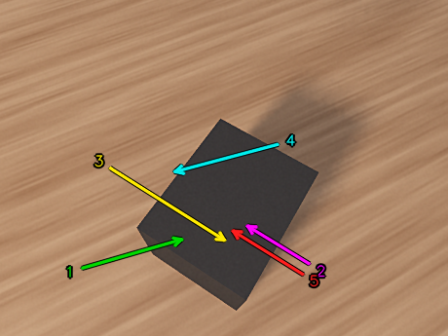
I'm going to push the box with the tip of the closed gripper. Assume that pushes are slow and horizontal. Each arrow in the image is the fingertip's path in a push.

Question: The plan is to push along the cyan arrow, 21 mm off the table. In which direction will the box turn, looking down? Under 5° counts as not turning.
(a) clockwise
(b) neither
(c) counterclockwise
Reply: c

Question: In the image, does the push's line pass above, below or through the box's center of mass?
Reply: Above it

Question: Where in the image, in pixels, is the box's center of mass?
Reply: [228, 217]

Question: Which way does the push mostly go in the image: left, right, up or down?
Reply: left
